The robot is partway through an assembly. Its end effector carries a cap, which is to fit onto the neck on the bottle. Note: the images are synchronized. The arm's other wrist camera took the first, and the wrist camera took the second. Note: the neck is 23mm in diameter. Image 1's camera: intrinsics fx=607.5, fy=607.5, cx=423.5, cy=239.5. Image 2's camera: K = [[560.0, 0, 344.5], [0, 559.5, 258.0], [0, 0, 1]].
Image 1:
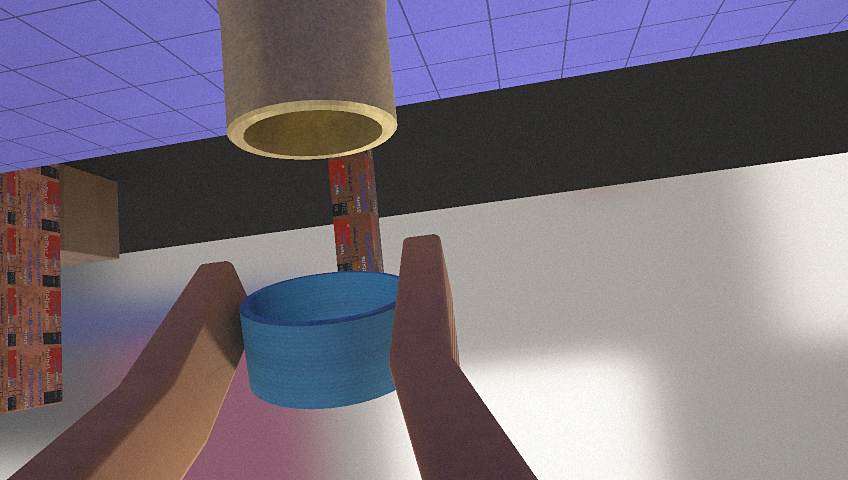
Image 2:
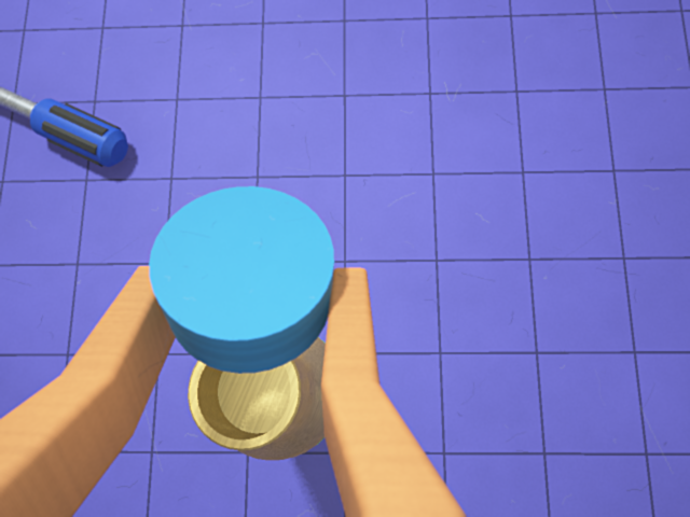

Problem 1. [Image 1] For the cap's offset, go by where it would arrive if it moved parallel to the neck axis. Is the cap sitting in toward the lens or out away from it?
out
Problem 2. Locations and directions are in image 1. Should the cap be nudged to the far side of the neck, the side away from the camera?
No
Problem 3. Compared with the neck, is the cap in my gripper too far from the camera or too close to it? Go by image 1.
It's too far from the camera.
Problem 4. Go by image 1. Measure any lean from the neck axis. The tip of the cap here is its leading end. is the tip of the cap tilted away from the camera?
no
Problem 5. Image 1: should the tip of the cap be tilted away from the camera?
yes
